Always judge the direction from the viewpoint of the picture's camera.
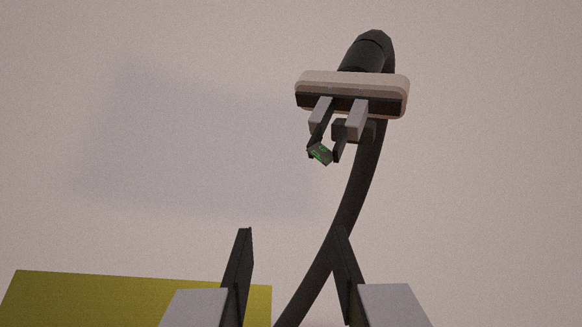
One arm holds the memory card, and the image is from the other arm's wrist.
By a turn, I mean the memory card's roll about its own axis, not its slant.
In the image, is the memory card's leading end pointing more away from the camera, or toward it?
Toward
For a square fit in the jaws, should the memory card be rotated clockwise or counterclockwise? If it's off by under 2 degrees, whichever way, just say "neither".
Counterclockwise
